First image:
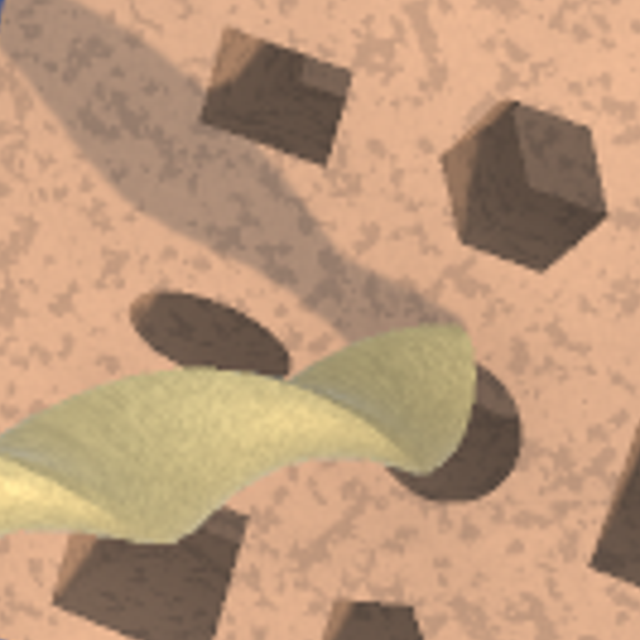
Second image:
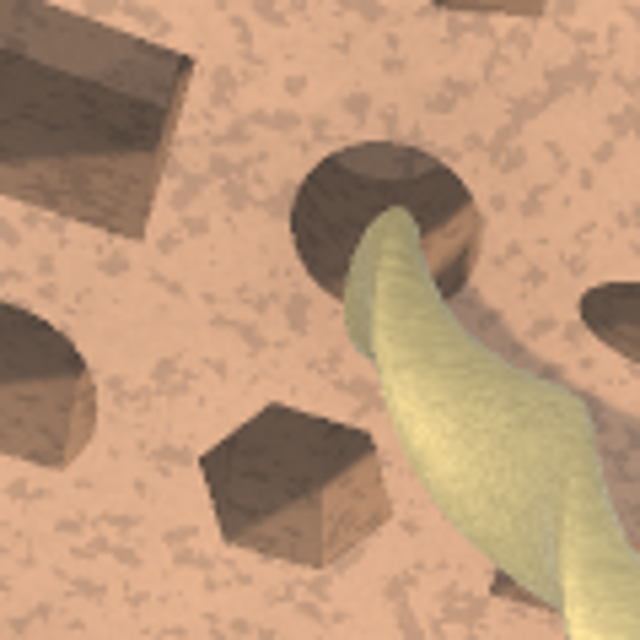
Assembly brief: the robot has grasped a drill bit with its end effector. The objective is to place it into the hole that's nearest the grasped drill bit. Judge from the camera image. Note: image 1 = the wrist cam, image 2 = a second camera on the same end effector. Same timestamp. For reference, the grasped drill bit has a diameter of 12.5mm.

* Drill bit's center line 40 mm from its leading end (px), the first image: (116, 467)
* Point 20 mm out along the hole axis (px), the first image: (380, 502)
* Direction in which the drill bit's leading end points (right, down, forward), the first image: [0.59, -0.11, 0.80]
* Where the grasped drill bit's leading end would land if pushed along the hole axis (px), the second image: (382, 276)
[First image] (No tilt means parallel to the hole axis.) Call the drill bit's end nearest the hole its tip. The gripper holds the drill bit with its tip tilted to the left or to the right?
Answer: The tip is tilted to the right.
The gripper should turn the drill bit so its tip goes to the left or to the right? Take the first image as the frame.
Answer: So the tip goes to the left.
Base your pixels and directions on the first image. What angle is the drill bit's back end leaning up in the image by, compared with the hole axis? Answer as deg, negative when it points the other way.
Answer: +6
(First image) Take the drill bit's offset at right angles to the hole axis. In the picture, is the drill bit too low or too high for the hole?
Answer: It's too high in the picture.
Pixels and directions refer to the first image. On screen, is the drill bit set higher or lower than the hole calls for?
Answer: higher
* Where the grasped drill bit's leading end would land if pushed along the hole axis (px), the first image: (450, 390)
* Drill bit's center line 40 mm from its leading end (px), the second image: (615, 592)
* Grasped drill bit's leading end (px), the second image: (382, 282)
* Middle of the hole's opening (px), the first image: (446, 429)
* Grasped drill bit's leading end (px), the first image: (446, 393)
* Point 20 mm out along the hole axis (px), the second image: (390, 349)
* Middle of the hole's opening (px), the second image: (387, 231)
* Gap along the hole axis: 1.2 mm
